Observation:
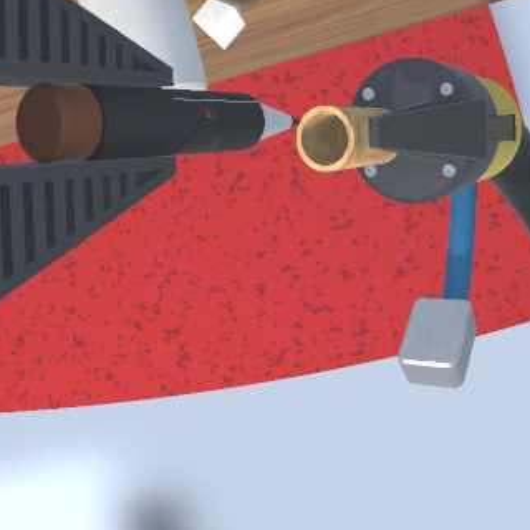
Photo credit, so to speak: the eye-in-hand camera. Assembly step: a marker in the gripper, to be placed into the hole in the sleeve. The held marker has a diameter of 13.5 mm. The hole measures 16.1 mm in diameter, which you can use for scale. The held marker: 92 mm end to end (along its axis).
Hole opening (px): x=324, y=138
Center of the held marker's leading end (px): x=298, y=121
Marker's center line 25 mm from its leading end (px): x=251, y=121
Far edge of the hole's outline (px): x=301, y=139
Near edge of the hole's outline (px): x=348, y=138
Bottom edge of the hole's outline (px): x=324, y=165
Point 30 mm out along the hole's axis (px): x=272, y=141
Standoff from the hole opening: 19 mm
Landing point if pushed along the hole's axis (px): x=330, y=121
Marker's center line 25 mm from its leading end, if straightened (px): x=248, y=121
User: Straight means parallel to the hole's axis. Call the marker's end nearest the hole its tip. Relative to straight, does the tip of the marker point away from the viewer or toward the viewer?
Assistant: away
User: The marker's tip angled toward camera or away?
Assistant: away
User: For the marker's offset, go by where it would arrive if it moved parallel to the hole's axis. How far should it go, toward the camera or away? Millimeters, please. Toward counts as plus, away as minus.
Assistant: -2 mm
